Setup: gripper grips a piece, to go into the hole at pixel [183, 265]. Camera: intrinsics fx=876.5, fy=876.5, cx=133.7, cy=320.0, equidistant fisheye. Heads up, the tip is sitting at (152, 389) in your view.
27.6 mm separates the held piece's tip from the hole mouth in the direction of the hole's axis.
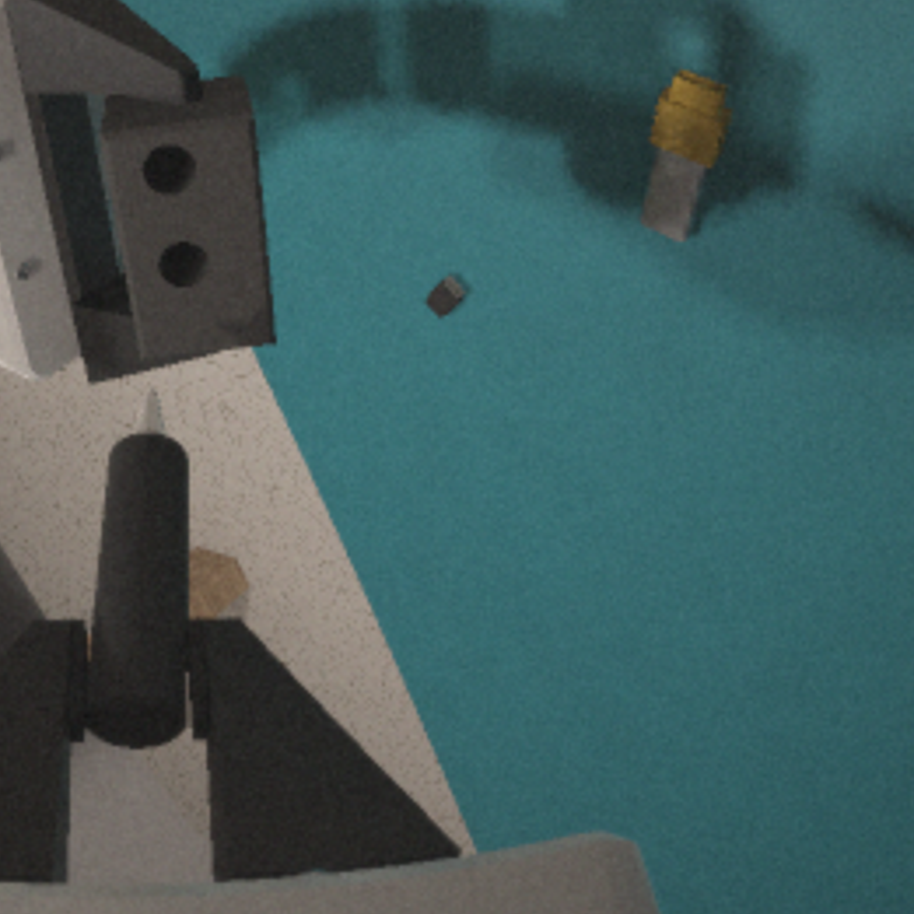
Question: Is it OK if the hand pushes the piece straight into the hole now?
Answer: Not yet. Swing the piece's rear end 3° closer to the camera, pivoting on its tip. Shift the piece 6.4 mm right and 13.9 mm closer to the camera. Then push it straight in.
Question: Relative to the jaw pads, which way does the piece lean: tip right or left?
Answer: Right
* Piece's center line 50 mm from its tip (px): (142, 585)
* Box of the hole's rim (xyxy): [158, 242, 209, 287]
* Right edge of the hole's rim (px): (209, 265)
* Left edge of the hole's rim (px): (158, 264)
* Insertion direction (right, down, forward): [0.04, -0.52, 0.85]
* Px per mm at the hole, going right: 4.5
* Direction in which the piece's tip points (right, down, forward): [0.05, -0.56, 0.82]
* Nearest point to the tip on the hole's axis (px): (185, 331)
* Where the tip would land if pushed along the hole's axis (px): (154, 318)
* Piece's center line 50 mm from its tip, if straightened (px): (144, 575)
